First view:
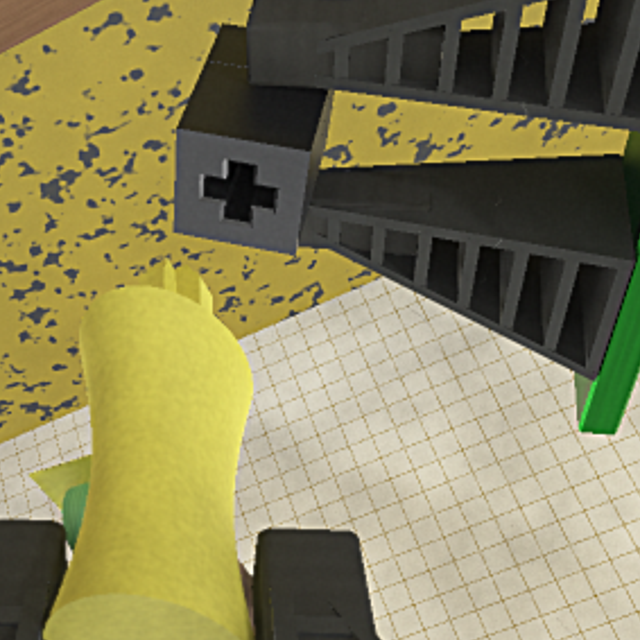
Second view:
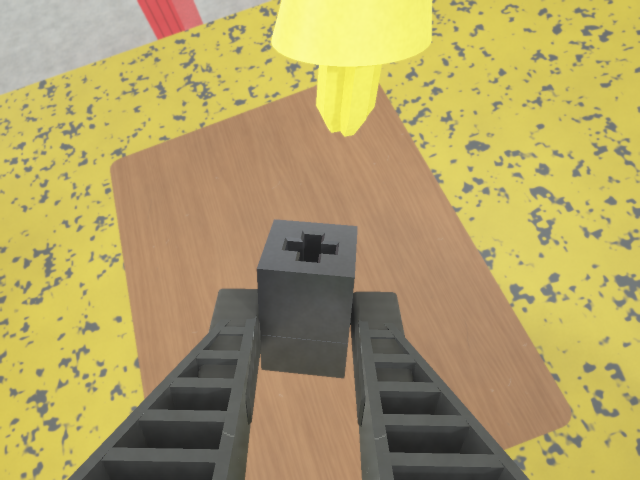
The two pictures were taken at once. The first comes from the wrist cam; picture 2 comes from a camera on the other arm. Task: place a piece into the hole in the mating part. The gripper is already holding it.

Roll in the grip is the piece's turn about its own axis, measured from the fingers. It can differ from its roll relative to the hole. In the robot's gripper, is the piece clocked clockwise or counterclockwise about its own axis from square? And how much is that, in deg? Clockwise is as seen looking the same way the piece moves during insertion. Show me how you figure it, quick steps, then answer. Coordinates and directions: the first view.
Across its leading end, its midline runs from (152, 283) to (190, 269)
Square in the fingers, that would run from (149, 275) to (192, 277)
So it's rolled about 28° counterclockwise
=> Counterclockwise, 28°
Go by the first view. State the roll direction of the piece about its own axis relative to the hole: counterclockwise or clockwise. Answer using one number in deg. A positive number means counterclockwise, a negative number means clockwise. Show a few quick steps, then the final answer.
Across its leading end, its midline runs from (152, 283) to (190, 269)
Matched to the hole, that would run from (149, 275) to (192, 277)
So it's rolled about 28° counterclockwise
=> 28
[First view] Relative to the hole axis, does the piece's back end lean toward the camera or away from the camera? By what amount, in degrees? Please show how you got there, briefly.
If it were straight, the piece would be seen about 45° from end-on
It's seen about 40° from end-on
Its back end leans 45 - 40 = 5° toward the camera, so its leading end points away from the camera
=> Toward, 5°
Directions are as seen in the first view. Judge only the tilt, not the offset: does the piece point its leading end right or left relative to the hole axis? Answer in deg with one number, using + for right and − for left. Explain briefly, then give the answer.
Leading end at (171, 276)
30 mm back along its center line: (164, 479)
If it were straight, that would be at (92, 480)
The difference has a component of 66.5 px right
At about 10.34 px/mm, that's 66.5 / 10.34 = 6.4 mm
Its back end leans asin(6.4 / 30) = 12° that way, so its leading end points left
=> -12
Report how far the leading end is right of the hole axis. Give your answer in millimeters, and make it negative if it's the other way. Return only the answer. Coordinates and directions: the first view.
-4.2
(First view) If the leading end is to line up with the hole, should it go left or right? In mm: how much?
Right, 4.2 mm
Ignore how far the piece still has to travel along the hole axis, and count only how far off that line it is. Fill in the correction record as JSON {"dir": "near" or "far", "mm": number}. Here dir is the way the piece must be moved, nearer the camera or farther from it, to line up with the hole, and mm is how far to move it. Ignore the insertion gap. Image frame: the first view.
{"dir": "far", "mm": 3.6}
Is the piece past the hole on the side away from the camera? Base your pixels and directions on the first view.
No
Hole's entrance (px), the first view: (238, 194)
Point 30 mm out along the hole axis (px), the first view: (181, 356)
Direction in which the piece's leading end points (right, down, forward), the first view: [0.02, -0.73, 0.68]
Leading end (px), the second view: (342, 127)
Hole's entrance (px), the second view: (310, 245)
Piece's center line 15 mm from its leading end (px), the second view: (353, 37)
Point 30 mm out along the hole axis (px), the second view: (316, 83)
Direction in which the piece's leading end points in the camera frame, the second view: [-0.06, 0.67, 0.74]
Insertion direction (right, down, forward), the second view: [-0.03, 0.83, 0.56]
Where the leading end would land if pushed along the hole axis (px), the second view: (335, 238)
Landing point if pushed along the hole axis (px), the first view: (214, 162)
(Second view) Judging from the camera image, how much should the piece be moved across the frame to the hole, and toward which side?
4.6 mm toward the left
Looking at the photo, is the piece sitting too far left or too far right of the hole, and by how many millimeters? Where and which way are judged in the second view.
Too far right, 4.6 mm
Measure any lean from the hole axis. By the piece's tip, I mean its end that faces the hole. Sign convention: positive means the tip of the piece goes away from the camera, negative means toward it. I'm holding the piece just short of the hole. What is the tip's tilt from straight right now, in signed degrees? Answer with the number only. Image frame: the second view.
14
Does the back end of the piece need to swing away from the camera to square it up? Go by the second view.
Yes
